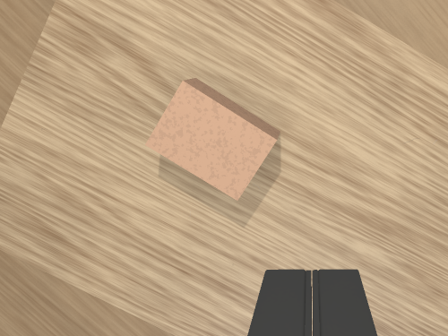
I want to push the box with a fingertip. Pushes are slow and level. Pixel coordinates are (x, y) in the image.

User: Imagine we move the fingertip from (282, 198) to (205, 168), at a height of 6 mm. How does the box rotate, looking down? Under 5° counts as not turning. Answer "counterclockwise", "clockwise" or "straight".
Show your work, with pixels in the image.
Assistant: In the image, it goes mostly left.
The center of mass is at (216, 137).
The push's line passes below the center of mass.
Pushing left, below the center of mass, turns it clockwise.
Answer: clockwise
